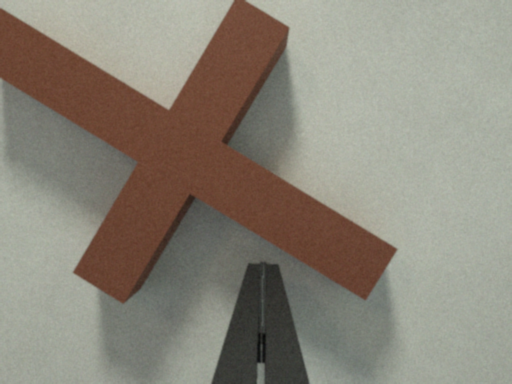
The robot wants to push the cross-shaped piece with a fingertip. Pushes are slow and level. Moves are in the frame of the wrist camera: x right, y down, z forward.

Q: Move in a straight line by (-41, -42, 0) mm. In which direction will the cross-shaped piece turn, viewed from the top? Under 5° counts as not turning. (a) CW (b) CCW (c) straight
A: a
